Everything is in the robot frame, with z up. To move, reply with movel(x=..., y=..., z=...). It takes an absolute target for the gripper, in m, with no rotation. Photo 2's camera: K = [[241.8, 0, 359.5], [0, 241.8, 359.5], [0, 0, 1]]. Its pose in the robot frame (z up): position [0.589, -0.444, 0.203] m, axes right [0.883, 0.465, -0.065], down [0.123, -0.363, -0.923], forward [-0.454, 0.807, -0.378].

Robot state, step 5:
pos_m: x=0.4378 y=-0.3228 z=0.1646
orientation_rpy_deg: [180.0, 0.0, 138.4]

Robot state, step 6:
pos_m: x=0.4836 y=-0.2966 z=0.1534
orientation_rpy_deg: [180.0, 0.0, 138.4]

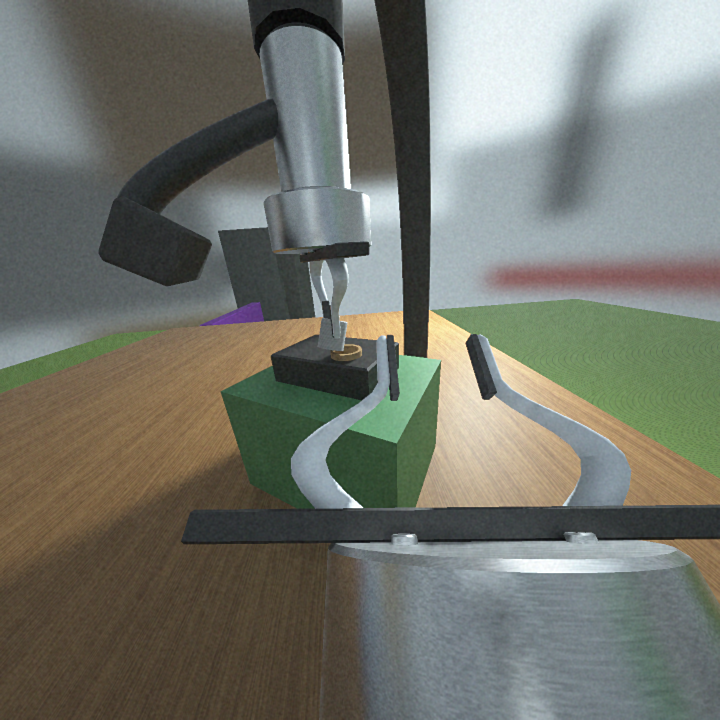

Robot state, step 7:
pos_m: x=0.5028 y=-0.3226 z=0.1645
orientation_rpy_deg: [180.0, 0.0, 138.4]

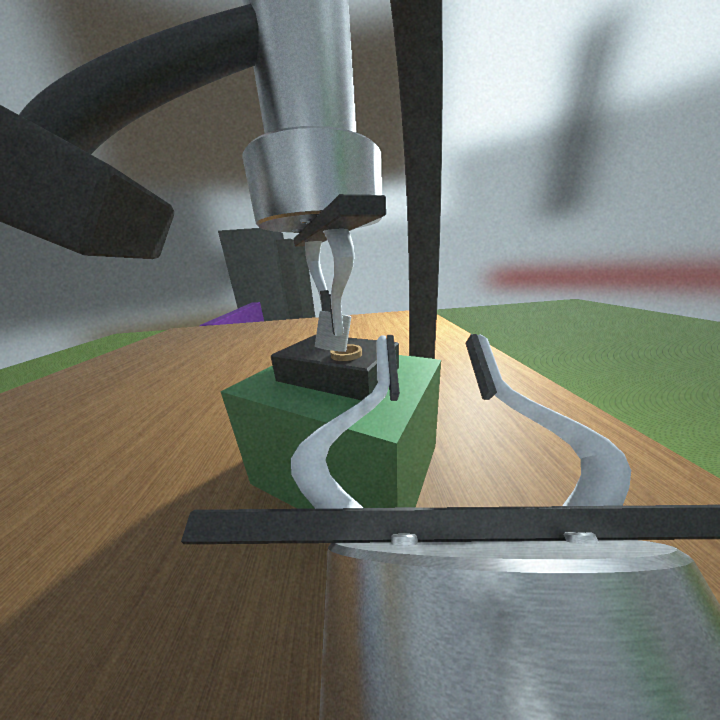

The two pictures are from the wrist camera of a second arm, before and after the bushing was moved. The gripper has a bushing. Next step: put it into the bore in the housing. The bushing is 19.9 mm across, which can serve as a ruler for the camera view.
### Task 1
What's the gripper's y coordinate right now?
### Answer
-0.3226 m
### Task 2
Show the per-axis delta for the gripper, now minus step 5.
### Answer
x=0.0650 y=0.0002 z=-0.0001
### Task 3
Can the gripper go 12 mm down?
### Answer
movel(x=0.5028, y=-0.3226, z=0.1525)
